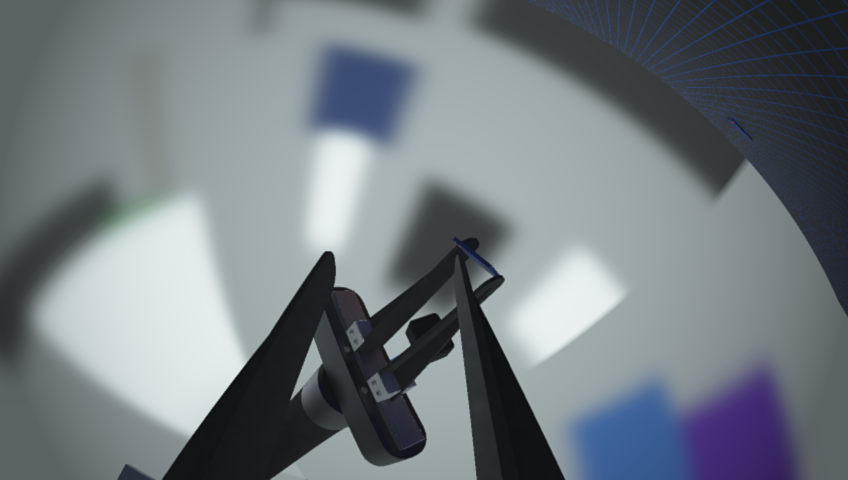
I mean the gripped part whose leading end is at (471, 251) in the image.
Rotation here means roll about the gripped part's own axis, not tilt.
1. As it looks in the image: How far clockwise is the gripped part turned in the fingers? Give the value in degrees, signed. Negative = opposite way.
-16.1

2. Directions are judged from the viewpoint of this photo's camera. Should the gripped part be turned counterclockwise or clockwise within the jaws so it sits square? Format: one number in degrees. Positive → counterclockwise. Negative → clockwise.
-16.1

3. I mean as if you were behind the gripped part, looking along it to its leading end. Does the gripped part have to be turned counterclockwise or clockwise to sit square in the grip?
counterclockwise
